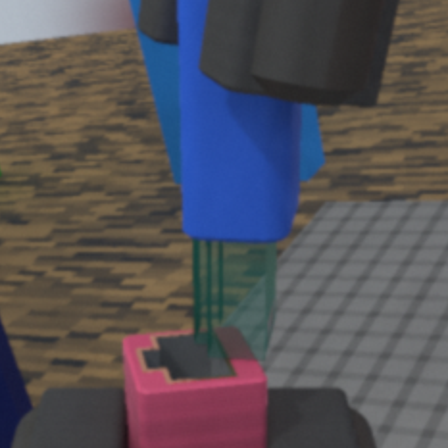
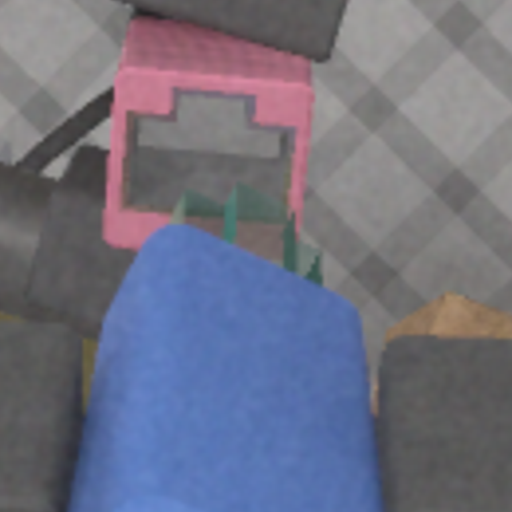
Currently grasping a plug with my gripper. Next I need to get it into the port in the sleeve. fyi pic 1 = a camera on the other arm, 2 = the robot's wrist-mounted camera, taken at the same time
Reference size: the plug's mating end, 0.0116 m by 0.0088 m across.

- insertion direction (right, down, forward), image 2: [0.02, -0.36, 0.93]
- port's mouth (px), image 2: [207, 168]
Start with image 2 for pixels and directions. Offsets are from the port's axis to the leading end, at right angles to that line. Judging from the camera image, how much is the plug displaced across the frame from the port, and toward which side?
2.5 mm toward the right
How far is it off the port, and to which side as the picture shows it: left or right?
2.5 mm to the right
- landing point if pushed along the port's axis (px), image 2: [234, 252]
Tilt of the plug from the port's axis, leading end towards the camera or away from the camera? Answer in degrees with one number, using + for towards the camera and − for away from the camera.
0
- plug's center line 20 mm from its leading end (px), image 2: [231, 354]
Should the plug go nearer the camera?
Yes
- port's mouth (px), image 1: [191, 355]
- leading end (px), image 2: [234, 253]
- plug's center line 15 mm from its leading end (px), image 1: [243, 219]
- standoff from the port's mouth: 0.2 mm
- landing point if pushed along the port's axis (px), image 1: [242, 340]
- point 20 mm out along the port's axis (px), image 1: [188, 188]
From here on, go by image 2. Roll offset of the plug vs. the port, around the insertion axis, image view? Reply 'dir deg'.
cw 21
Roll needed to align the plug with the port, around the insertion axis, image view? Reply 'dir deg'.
ccw 21
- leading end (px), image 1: [242, 339]
